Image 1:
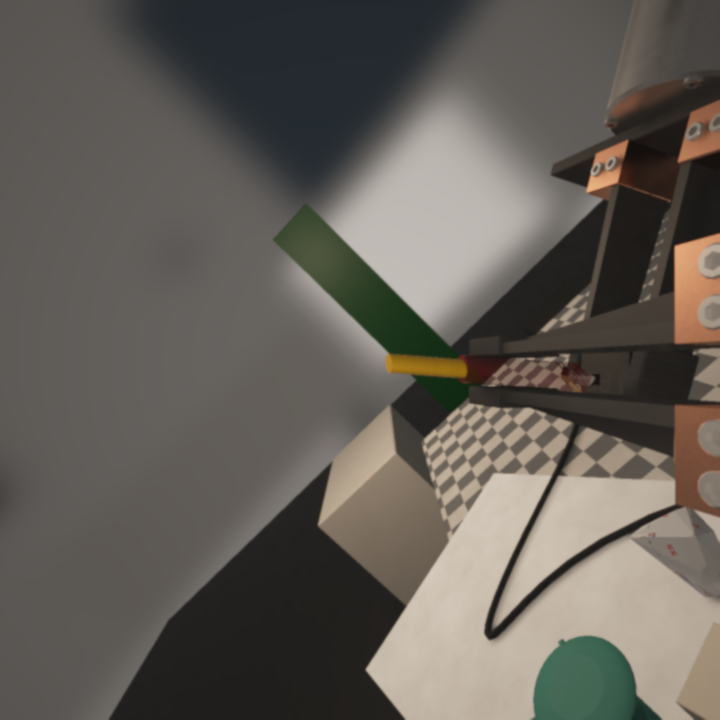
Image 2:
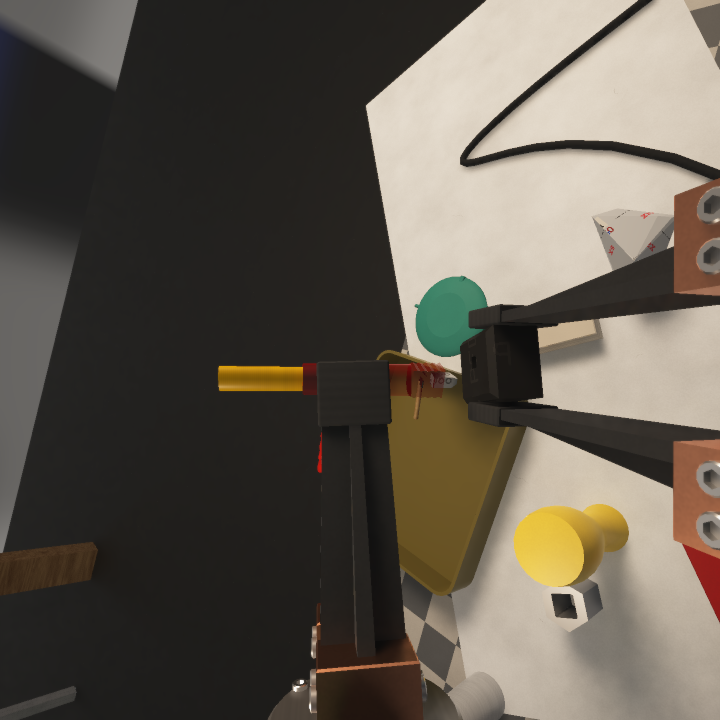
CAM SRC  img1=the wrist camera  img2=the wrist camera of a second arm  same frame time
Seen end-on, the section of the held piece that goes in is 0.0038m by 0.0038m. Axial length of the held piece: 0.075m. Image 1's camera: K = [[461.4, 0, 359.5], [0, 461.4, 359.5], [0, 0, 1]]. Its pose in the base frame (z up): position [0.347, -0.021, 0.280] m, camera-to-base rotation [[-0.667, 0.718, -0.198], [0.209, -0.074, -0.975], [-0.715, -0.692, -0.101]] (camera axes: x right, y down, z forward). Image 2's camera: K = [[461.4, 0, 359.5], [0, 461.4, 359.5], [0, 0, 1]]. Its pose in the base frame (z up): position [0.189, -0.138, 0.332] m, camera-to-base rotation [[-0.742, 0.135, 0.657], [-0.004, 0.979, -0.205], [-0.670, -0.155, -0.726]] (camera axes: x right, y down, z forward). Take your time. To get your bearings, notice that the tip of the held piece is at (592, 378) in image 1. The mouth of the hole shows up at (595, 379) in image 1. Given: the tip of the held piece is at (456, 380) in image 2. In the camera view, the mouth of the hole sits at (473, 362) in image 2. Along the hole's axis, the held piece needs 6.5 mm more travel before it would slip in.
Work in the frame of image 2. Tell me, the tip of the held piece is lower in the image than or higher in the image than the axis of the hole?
Lower
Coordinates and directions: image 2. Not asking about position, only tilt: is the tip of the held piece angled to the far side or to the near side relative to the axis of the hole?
Far side
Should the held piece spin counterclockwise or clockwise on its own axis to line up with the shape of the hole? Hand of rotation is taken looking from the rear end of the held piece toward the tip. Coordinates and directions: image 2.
Counterclockwise
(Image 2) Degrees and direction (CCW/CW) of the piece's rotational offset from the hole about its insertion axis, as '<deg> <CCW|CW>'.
31.1 CW
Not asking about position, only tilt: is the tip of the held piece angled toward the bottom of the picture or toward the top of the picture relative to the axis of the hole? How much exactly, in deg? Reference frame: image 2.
Down, 1.4°
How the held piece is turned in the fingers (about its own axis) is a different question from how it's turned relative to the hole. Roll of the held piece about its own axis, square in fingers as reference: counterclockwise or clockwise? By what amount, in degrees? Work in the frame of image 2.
Clockwise, 31.1°
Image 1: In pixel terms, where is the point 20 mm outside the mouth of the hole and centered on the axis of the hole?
(548, 377)
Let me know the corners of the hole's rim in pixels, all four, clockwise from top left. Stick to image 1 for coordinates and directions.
(591, 374), (600, 374), (599, 385), (591, 384)
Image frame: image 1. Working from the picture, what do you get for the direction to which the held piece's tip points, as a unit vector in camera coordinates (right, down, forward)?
[0.97, 0.07, 0.22]
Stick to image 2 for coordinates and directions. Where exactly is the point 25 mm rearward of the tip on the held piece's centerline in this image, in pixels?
(380, 379)
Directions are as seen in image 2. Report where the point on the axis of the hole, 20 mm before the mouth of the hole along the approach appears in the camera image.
(414, 363)
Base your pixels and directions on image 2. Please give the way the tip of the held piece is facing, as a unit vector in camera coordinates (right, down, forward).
[0.99, 0.01, 0.14]
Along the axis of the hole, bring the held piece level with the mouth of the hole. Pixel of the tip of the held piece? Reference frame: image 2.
(475, 380)
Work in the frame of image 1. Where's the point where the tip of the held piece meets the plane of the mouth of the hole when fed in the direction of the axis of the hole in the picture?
(608, 379)
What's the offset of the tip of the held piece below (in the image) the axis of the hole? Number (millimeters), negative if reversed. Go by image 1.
0
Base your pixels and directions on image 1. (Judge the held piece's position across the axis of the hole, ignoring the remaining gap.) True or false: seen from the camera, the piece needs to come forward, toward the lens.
False
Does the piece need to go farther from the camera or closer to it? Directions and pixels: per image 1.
Farther from the camera, by 6 mm.
